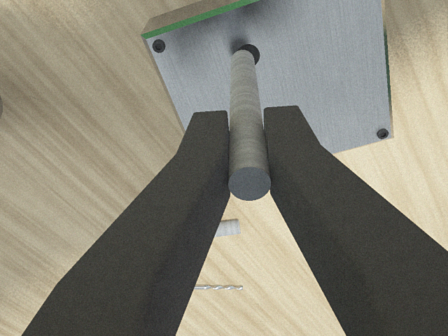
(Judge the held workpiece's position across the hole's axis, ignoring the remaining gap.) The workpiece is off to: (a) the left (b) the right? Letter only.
a
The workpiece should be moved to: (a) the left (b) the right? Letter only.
b
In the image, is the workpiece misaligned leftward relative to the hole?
Yes
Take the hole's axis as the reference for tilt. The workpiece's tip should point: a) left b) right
a
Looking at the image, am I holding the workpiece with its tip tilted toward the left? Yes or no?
No
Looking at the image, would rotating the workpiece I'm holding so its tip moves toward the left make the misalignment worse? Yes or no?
No
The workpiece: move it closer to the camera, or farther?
Farther
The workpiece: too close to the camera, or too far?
Too close
